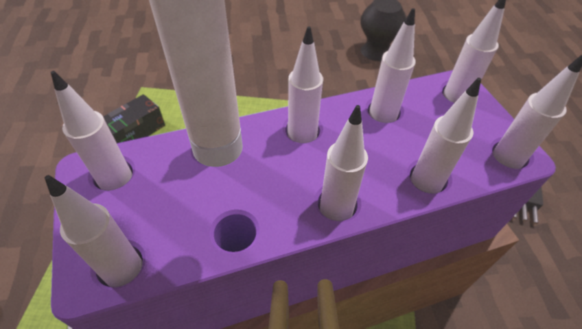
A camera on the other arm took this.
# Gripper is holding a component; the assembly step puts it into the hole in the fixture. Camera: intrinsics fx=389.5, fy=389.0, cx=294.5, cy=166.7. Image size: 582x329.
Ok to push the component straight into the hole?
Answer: Yes. It's lined up and straight, so push it straight in.
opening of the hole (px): (234, 230)
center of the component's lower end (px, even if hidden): (218, 149)
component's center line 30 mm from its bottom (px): (199, 59)
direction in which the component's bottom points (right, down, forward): [-0.03, 0.61, 0.79]
